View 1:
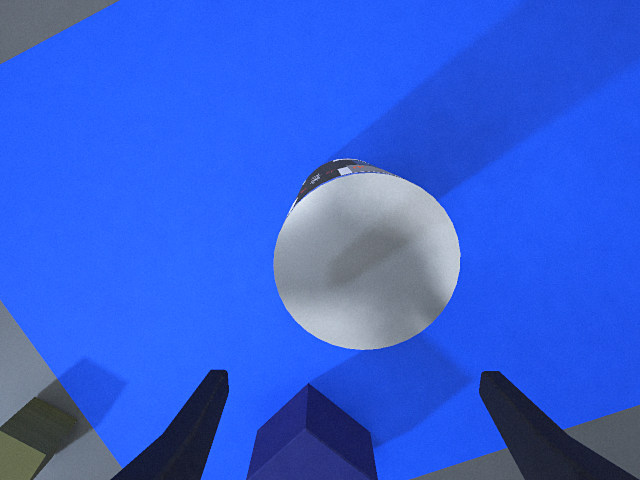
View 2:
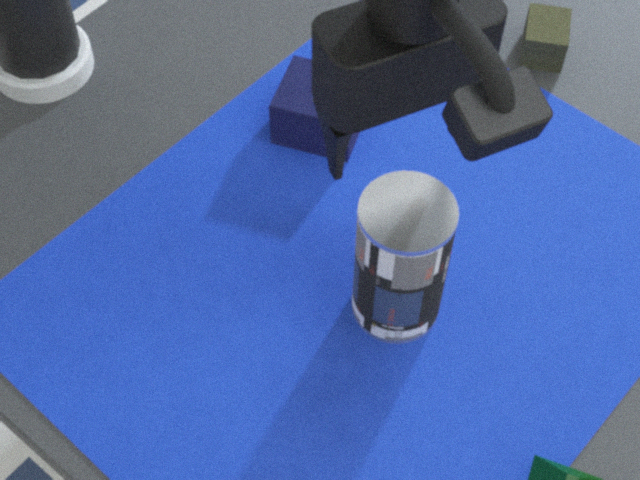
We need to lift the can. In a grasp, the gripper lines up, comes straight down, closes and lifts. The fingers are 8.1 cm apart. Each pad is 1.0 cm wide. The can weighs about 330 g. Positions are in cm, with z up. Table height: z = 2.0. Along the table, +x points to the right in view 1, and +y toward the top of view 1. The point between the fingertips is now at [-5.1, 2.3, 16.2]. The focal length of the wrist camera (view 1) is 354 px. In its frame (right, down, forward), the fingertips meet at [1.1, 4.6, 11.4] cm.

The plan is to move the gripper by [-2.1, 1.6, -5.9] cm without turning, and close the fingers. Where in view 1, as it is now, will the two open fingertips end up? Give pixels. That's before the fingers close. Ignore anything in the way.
[214, 271] and [386, 271]

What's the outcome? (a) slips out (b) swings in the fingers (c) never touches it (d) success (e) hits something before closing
e

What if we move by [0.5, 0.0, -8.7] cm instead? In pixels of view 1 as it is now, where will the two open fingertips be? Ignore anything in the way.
[277, 280] and [422, 280]

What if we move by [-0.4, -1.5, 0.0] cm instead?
[219, 420] and [462, 422]

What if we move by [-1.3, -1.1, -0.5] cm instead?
[196, 399] and [432, 401]

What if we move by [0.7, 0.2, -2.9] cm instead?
[263, 330] and [466, 331]
